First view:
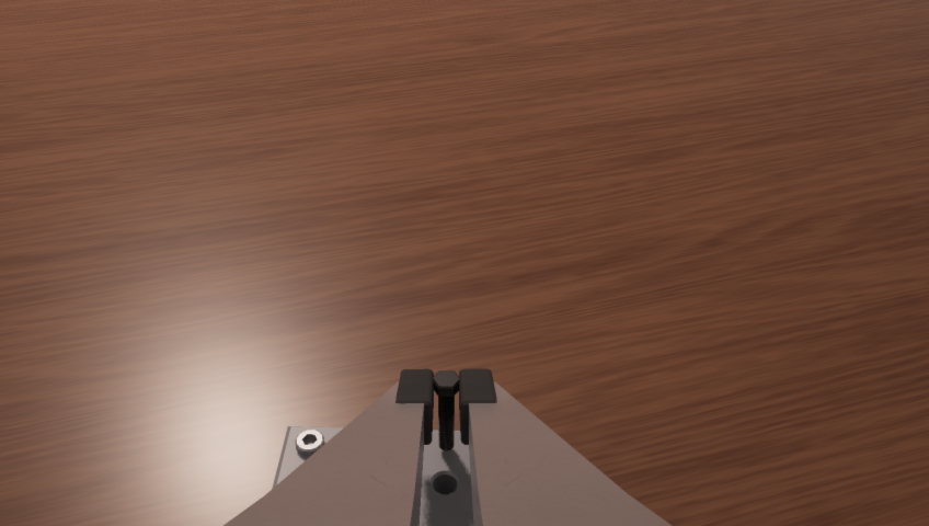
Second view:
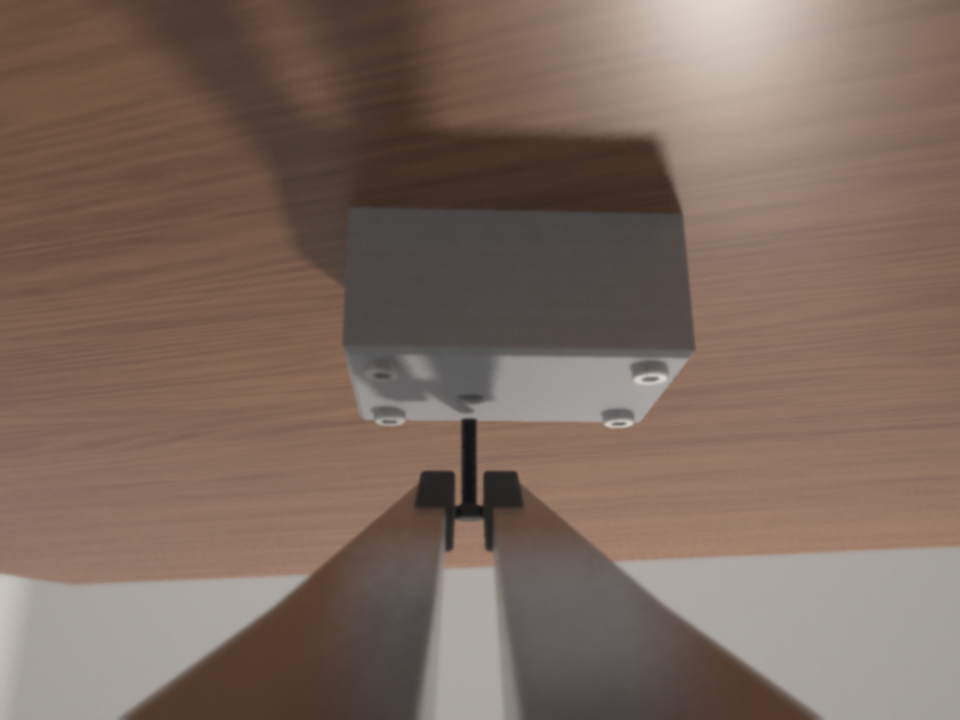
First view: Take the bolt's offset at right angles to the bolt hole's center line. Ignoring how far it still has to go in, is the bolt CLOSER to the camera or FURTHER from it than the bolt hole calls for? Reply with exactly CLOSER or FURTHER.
FURTHER
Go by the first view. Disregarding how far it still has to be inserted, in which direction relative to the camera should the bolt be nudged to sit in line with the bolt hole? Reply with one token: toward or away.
toward
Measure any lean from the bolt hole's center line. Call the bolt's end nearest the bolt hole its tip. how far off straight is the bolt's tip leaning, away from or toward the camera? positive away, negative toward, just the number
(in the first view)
-2°
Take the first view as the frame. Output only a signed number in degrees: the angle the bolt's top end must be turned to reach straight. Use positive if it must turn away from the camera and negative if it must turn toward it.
-2
